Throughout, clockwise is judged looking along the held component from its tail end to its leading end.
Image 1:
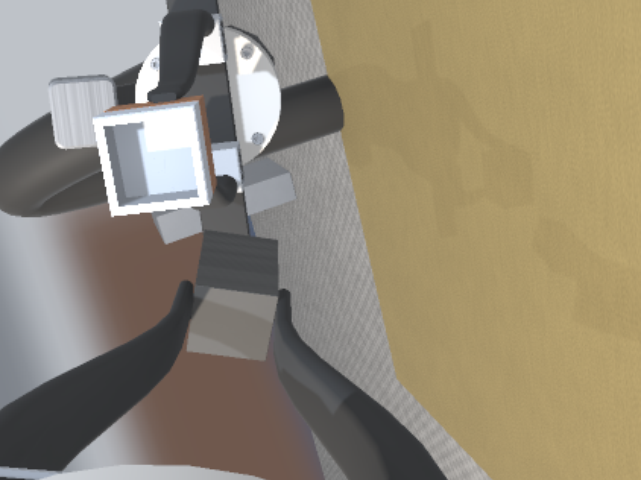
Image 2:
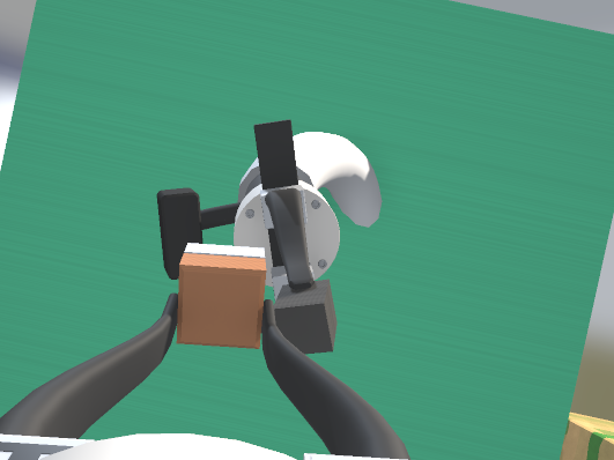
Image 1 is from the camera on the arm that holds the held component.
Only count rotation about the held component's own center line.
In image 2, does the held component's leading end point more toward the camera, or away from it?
Toward
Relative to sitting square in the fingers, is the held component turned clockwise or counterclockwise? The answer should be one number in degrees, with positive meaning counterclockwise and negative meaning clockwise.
-4
